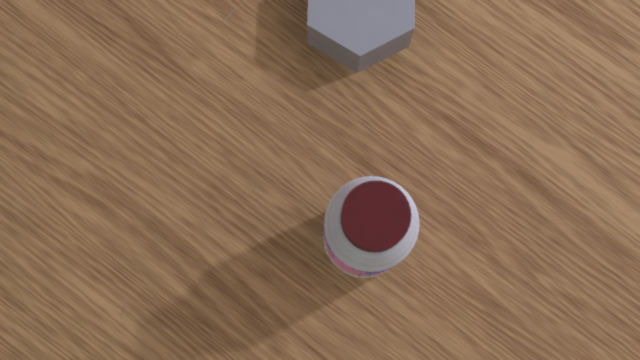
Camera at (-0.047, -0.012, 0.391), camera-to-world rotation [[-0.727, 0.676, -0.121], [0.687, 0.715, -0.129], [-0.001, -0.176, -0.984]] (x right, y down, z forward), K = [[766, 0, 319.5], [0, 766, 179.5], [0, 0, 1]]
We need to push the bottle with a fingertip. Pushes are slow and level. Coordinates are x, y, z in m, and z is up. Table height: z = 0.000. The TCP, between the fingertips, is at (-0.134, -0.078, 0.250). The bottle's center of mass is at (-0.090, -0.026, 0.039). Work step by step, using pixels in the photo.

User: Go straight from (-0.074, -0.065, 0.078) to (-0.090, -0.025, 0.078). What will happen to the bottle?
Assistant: Center of mass: (368, 228)
Path: (279, 176) to (375, 219)
The push is 0.078 m up, and the edge of the base is 0.021 m past the center of mass.
Tipping takes table friction over about 0.3, and most tables have more.
Answer: It starts to tip over.
